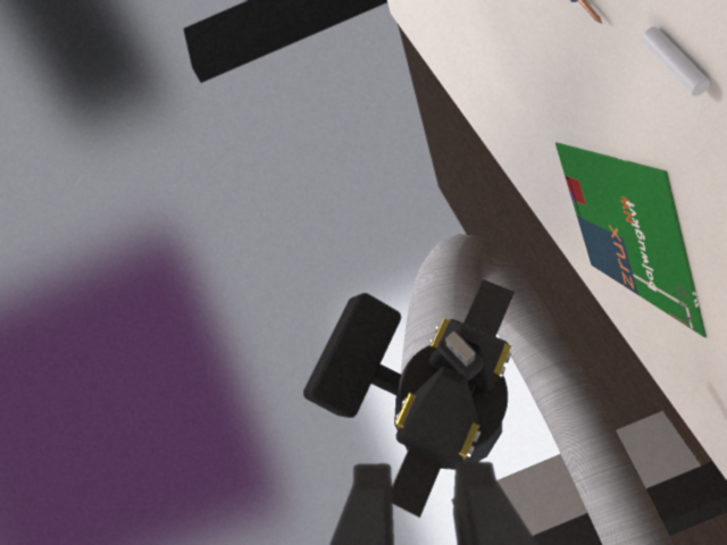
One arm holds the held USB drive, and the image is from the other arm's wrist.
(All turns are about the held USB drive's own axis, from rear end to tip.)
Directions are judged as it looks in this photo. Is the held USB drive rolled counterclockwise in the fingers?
No
